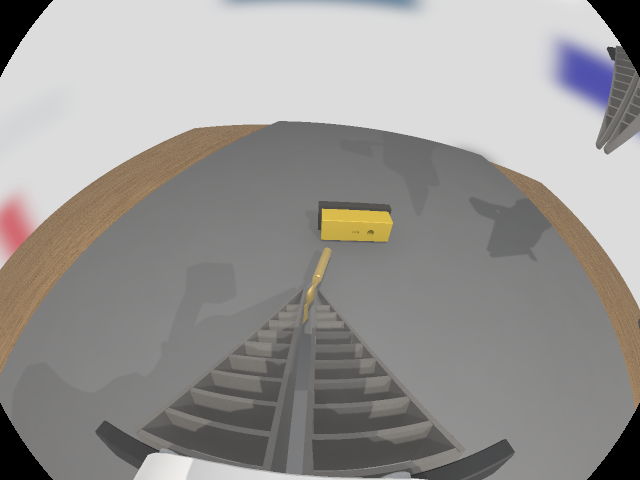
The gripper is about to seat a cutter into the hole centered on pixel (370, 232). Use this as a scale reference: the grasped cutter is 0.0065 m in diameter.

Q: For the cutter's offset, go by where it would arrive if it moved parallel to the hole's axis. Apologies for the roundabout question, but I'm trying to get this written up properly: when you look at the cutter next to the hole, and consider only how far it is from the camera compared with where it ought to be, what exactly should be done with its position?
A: Move it farther from the camera
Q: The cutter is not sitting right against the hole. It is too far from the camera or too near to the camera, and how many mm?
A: Too near to the camera, by 10.8 mm.
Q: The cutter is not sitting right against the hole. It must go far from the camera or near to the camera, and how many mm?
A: Far from the camera, by 10.8 mm.
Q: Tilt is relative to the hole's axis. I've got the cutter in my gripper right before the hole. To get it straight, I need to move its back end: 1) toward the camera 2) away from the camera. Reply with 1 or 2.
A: 2
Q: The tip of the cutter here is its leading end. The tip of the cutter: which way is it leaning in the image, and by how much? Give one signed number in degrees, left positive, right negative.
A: -14.7°
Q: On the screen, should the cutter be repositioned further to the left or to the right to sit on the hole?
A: It should be repositioned further to the right.
